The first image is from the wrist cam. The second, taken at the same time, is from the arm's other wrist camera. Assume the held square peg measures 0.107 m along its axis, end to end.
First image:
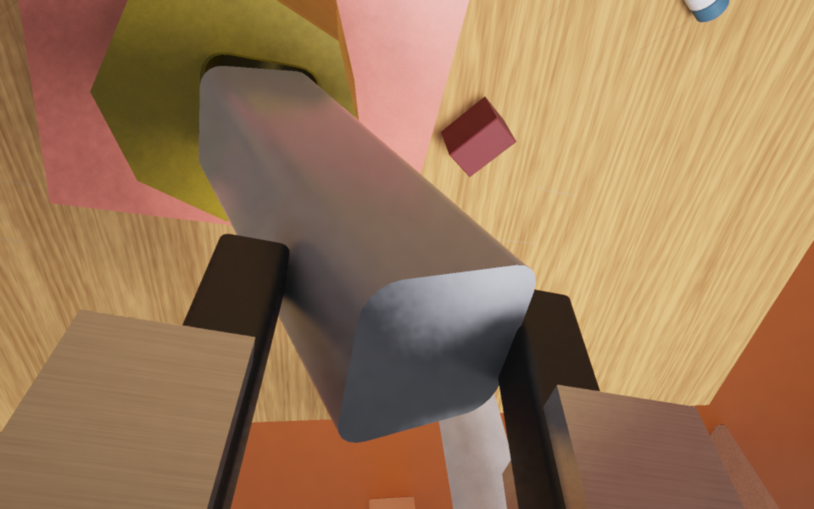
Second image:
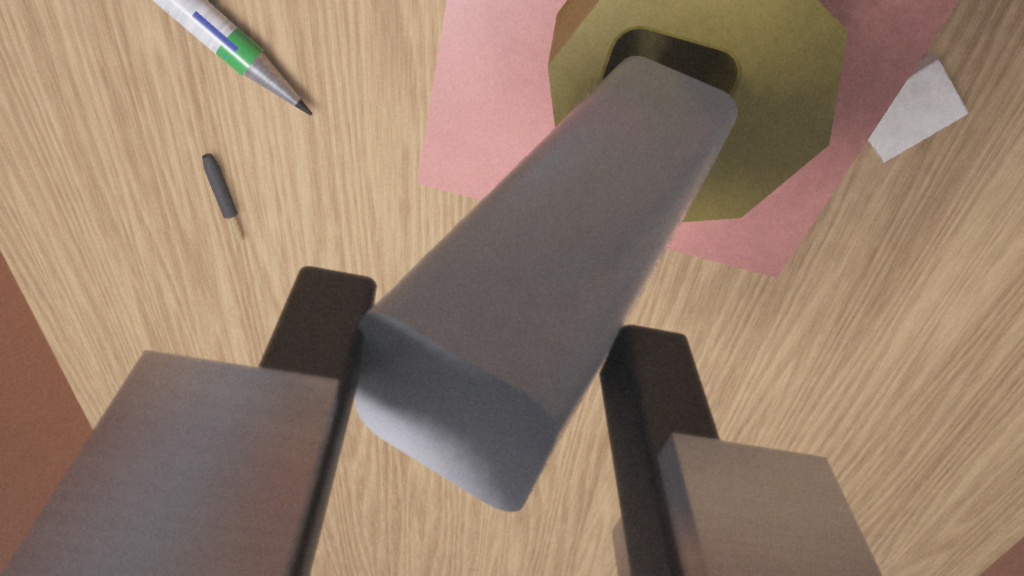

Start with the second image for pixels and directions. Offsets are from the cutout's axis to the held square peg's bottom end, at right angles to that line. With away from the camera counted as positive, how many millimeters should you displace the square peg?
-2.3 mm
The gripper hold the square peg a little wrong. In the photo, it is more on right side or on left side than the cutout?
Left side
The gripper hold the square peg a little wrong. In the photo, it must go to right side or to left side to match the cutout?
Right side
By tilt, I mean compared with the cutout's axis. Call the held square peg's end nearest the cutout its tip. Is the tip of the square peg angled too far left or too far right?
Too far right
